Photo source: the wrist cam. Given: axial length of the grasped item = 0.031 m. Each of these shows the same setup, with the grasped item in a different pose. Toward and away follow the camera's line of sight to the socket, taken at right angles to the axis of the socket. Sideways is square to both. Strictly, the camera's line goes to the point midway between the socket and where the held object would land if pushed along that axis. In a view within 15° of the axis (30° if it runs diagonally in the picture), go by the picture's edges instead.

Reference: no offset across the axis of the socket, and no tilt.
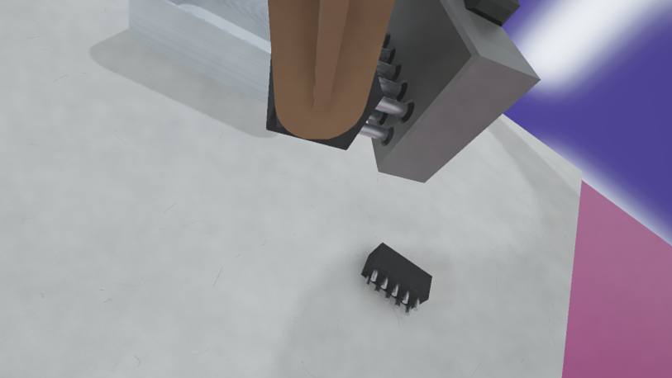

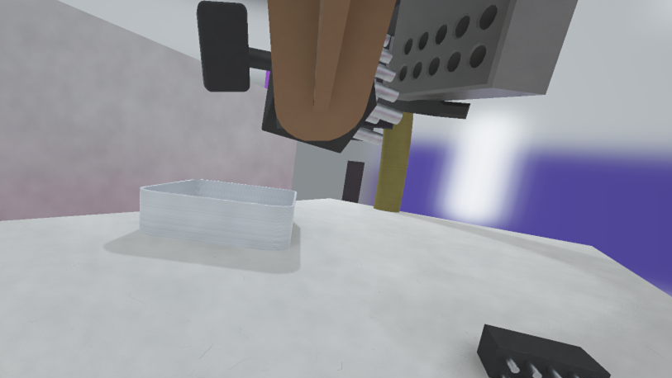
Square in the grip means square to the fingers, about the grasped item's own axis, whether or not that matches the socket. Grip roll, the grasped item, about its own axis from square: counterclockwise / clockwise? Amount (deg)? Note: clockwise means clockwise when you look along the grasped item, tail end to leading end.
5° clockwise
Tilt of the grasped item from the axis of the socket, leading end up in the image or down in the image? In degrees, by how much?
11° down
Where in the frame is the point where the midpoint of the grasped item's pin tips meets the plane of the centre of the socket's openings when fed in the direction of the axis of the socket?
[428, 93]
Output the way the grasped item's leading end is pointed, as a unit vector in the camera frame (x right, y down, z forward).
[0.95, 0.21, 0.24]

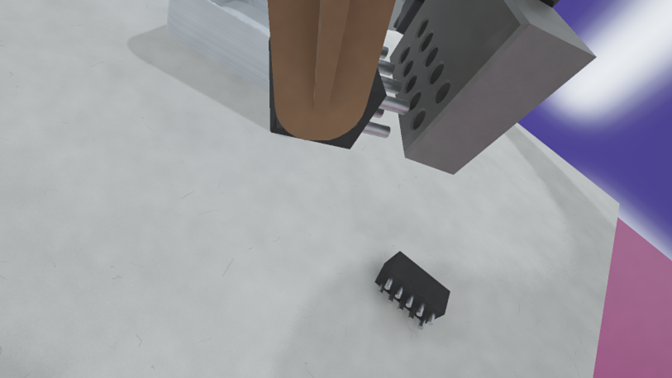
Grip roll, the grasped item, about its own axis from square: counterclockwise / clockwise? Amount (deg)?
0°
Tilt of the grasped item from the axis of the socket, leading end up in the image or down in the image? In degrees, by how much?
4° up
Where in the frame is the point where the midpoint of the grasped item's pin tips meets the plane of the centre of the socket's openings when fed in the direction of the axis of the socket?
[404, 91]
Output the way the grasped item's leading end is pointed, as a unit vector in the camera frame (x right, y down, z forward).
[0.95, 0.13, 0.27]

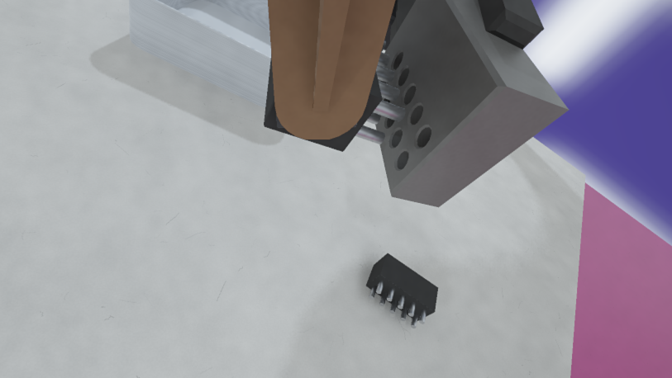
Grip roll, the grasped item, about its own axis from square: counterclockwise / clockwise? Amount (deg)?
0°
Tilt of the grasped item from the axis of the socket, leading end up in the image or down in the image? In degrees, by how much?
3° down
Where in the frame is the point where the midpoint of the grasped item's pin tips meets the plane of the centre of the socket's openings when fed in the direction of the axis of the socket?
[392, 93]
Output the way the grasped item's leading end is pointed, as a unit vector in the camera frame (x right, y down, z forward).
[0.94, 0.22, 0.28]

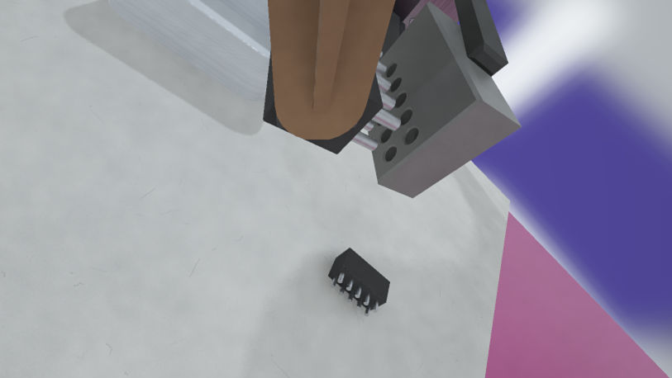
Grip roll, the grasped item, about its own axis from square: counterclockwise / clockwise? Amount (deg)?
0°
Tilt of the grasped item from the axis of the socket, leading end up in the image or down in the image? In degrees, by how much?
1° down
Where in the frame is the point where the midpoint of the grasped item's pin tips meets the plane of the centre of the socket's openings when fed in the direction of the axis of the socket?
[399, 111]
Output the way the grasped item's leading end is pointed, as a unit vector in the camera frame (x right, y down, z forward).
[0.88, 0.28, 0.38]

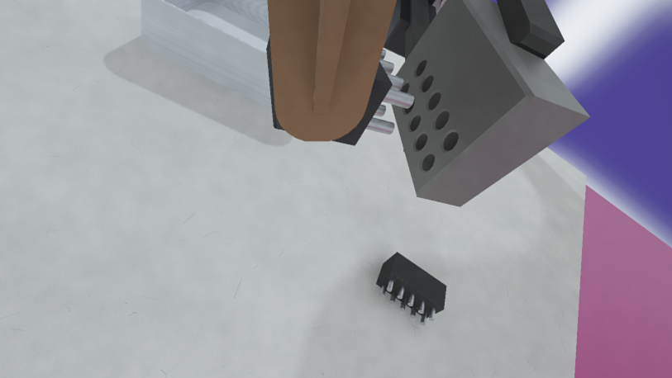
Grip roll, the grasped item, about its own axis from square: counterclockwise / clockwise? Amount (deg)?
6° counterclockwise
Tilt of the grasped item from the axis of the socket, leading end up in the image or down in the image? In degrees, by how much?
2° up
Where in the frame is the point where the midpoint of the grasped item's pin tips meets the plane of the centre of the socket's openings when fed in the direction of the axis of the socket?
[420, 95]
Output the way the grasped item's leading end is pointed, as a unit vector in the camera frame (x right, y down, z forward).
[0.95, 0.12, 0.29]

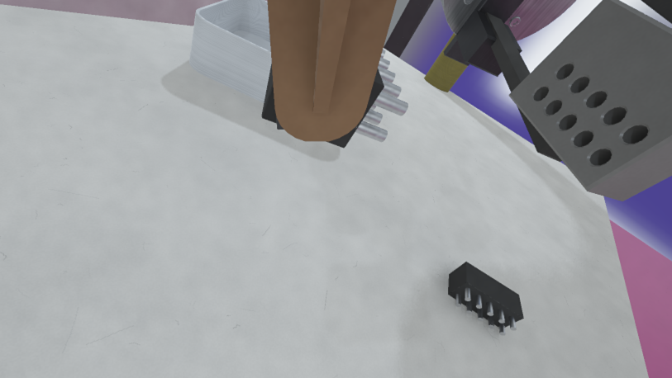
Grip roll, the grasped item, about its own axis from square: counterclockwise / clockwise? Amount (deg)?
7° counterclockwise
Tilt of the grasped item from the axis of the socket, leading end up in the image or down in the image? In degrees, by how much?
4° down
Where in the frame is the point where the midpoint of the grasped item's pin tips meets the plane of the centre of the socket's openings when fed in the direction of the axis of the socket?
[539, 143]
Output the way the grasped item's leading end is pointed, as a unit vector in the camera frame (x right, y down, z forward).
[0.93, 0.27, 0.24]
